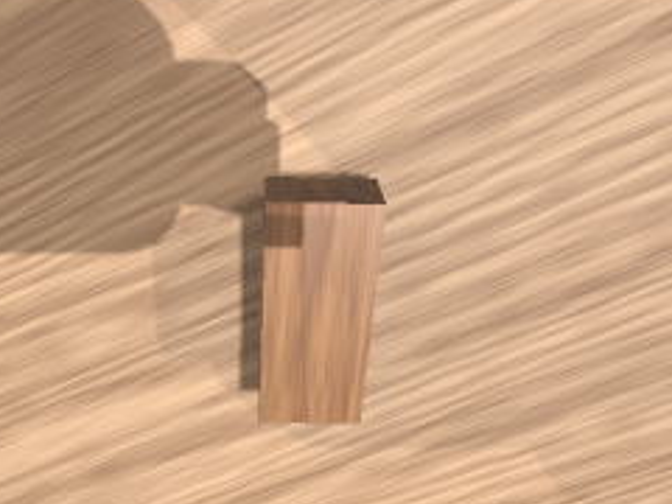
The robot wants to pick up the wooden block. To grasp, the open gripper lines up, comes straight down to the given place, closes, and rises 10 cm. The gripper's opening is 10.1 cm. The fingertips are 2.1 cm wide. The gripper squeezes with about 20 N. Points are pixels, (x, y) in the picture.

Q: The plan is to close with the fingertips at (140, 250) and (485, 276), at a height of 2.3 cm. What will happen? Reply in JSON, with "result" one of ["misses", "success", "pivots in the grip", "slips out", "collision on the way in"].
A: {"result": "misses"}
